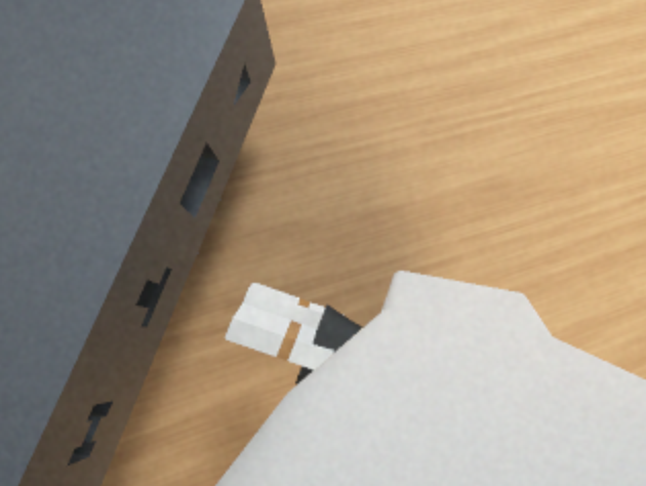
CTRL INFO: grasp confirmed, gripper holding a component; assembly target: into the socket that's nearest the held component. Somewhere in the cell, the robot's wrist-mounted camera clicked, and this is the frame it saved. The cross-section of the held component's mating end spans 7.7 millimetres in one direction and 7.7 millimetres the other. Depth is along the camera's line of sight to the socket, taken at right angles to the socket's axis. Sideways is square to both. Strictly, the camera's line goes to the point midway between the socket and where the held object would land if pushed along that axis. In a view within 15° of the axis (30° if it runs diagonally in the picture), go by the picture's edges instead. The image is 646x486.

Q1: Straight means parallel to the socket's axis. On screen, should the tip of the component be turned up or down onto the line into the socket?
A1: down
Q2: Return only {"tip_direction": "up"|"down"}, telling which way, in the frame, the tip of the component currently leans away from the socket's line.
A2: {"tip_direction": "up"}
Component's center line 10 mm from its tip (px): (304, 340)
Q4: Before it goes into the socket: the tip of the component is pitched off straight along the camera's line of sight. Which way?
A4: Toward the lens
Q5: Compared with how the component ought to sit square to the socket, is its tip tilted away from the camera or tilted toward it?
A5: Toward it
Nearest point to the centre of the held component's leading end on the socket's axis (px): (233, 316)
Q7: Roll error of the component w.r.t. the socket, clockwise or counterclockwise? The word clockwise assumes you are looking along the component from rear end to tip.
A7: Counterclockwise
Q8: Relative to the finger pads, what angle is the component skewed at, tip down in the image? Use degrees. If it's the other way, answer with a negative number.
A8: -11
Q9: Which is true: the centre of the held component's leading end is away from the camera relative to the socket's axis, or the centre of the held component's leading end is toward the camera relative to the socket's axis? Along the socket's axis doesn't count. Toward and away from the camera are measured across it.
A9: Away
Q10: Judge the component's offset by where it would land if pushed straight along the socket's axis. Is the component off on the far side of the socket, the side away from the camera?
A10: Yes
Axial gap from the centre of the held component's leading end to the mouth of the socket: 11 mm
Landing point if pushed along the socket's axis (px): (155, 295)
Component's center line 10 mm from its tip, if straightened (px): (306, 335)
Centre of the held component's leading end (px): (236, 316)
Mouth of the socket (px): (150, 295)
